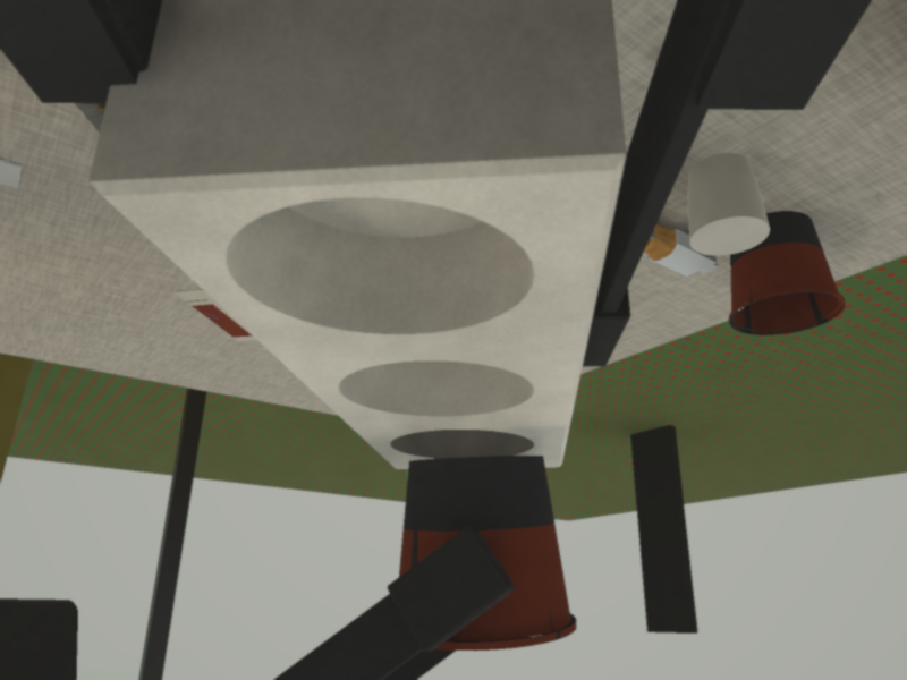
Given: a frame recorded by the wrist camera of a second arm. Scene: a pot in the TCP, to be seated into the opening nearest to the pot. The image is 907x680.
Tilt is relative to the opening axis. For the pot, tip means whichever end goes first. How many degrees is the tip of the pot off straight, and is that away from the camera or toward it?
9.1°, toward the camera
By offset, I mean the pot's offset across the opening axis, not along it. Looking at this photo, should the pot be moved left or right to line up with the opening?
It should be moved left.
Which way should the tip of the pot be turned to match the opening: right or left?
Right
